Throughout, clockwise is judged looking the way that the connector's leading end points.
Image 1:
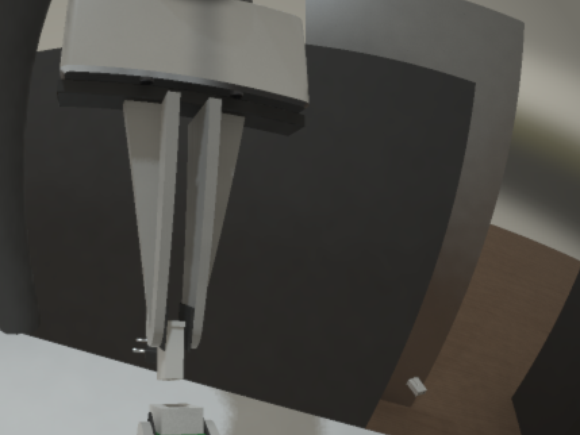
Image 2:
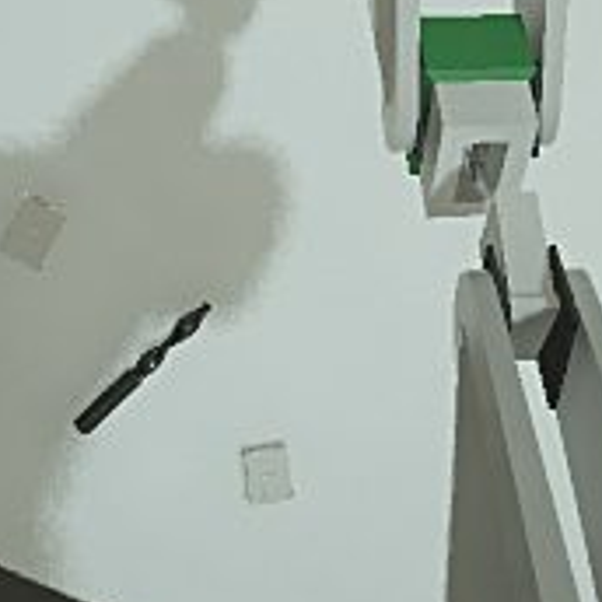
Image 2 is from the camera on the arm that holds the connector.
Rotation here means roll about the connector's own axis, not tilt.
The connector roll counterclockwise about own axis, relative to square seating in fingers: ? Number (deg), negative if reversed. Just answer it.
0
